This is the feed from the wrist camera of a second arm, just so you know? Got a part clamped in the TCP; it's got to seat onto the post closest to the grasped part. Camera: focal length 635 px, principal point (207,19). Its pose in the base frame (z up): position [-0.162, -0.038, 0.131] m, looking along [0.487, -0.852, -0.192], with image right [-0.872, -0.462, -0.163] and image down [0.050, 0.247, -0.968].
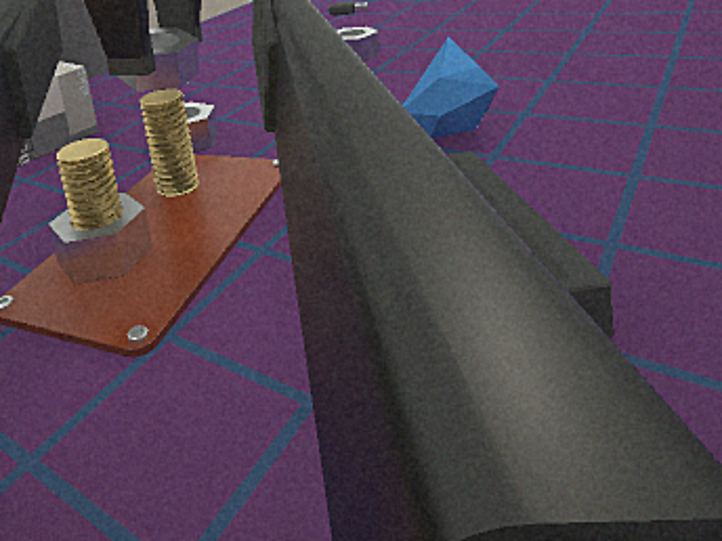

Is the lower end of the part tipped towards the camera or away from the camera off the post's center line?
Away

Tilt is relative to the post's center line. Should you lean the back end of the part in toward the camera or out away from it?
away

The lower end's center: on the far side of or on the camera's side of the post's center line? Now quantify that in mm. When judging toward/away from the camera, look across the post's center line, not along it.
Can't tell exactly from this view: somewhere between 2 mm to the camera's side and 12 mm to the far side. A closer look or another angle would help.

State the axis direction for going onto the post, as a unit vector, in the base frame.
[0.00, 0.00, -1.00]

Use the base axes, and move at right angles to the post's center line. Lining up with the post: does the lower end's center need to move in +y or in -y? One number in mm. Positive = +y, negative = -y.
7

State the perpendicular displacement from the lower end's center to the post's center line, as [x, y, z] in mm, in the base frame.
[-4.2, 7.4, 0.0]

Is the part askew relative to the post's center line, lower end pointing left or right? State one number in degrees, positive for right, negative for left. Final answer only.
-6.4

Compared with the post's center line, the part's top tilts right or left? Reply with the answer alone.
Right
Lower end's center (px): (158,75)
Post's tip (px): (160,95)
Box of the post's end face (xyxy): [140, 89, 180, 103]
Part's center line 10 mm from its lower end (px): (157,55)
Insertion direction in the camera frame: [0.16, 0.97, 0.19]
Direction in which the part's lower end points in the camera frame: [0.03, 0.95, 0.32]
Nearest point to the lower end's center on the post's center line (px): (158,80)
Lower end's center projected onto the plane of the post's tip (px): (161,90)
